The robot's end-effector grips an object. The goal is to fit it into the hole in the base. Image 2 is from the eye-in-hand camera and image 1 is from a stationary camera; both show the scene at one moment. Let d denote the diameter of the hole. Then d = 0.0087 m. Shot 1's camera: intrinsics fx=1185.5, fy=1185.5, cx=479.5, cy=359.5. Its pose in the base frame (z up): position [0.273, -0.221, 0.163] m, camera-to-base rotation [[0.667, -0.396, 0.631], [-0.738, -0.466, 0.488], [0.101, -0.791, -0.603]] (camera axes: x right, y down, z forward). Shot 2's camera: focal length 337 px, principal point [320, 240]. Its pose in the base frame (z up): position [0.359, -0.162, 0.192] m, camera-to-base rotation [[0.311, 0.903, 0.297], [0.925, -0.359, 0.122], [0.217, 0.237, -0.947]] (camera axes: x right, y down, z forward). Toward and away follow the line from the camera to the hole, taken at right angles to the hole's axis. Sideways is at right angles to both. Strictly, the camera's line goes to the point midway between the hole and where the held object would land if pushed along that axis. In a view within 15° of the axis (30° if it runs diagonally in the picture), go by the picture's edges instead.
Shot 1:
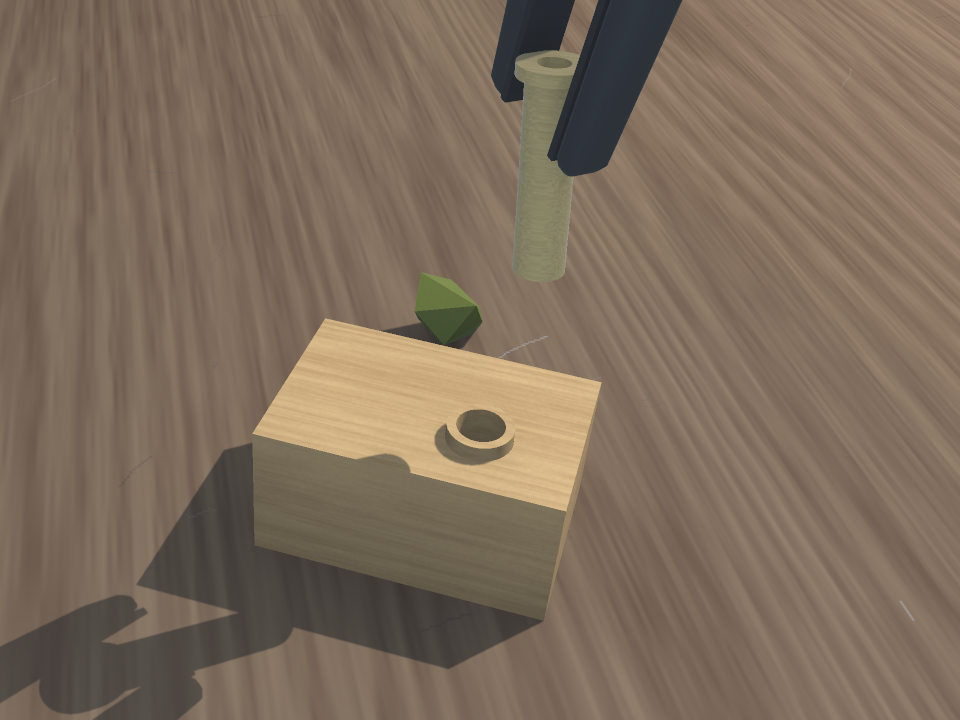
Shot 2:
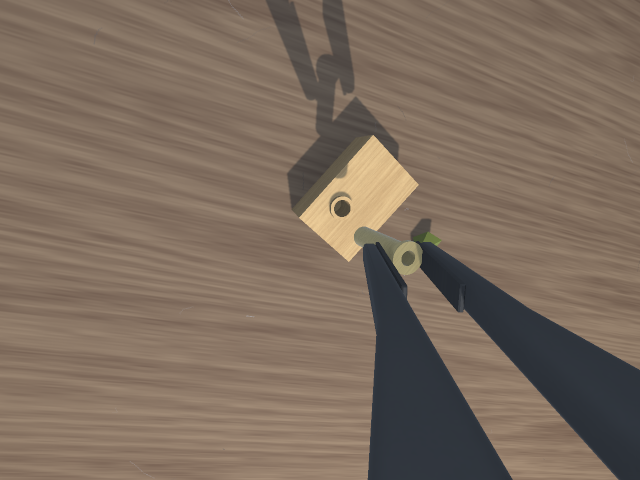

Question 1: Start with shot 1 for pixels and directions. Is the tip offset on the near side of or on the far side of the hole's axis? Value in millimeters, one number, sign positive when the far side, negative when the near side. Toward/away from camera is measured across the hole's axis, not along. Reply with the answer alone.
4
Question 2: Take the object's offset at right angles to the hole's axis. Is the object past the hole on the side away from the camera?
Yes
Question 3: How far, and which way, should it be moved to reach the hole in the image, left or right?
6 mm left
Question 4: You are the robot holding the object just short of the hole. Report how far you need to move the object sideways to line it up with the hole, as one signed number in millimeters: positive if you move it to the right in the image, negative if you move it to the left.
-6 mm
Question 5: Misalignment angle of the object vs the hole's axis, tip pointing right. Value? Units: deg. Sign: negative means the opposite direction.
4
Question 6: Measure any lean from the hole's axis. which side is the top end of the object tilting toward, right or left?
left
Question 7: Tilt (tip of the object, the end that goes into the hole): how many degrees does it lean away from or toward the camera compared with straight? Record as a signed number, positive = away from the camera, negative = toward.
-5°
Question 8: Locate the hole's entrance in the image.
[481, 425]
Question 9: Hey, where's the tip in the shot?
[538, 269]
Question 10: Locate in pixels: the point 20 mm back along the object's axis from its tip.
[547, 152]
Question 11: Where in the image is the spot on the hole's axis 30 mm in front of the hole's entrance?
[500, 281]
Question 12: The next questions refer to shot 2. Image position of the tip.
[362, 236]
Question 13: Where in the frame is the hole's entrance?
[342, 208]
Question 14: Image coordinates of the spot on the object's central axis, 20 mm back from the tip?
[386, 247]
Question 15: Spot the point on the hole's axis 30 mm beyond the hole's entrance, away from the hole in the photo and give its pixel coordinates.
[362, 219]
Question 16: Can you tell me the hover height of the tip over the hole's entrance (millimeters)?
30 mm
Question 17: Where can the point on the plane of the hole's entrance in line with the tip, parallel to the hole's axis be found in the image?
[342, 222]
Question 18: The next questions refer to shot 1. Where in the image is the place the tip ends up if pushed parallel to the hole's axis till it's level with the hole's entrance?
[516, 414]
